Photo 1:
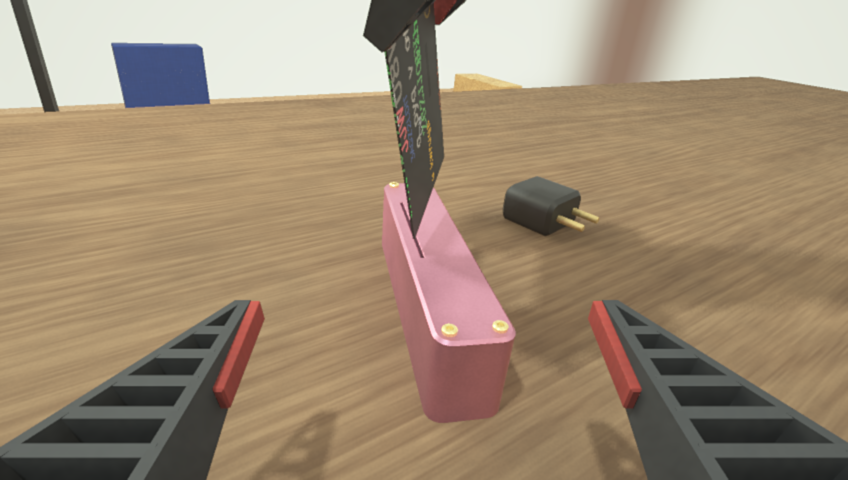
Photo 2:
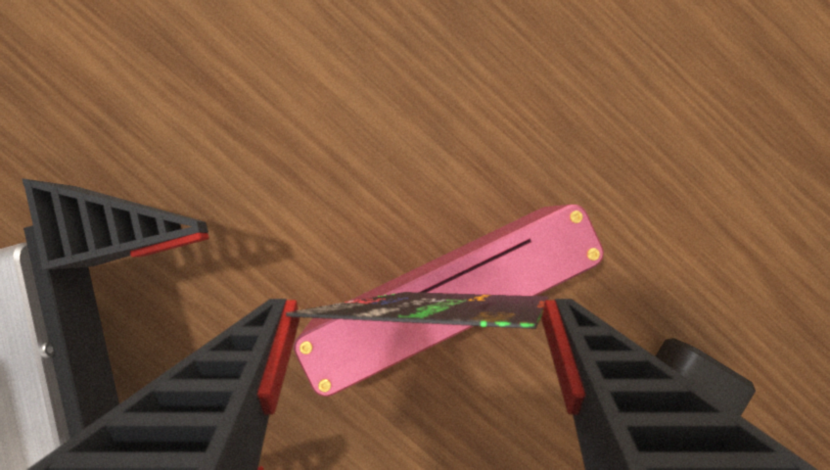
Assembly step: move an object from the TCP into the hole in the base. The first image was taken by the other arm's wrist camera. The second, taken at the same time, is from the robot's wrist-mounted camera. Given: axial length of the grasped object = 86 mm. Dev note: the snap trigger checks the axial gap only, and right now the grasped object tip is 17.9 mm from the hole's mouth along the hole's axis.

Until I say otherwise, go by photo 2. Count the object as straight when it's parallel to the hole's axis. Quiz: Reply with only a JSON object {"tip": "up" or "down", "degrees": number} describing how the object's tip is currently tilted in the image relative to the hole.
{"tip": "down", "degrees": 4.9}
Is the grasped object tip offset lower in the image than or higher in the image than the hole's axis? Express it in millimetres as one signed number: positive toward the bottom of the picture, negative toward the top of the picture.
8
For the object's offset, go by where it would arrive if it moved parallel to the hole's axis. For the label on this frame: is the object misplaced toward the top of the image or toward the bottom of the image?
Bottom
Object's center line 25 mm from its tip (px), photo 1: (425, 145)
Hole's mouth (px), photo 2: (471, 269)
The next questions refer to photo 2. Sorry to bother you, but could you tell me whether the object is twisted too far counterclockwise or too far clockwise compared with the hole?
Clockwise
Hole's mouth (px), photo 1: (410, 226)
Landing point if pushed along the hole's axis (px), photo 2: (466, 288)
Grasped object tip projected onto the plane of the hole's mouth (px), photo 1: (426, 231)
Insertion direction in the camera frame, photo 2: [-0.06, -0.03, 1.00]
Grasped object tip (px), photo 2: (473, 295)
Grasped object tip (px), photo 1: (430, 194)
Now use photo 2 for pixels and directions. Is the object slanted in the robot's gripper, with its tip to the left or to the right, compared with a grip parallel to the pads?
Right
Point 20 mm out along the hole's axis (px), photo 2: (479, 274)
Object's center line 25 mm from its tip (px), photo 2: (460, 299)
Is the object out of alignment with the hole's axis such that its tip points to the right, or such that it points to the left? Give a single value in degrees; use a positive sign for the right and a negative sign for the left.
19.6
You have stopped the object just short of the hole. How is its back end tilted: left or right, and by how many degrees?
Left, 19.6°
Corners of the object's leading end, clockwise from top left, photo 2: (407, 291), (544, 296), (544, 298), (407, 294)
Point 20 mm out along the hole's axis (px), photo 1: (414, 185)
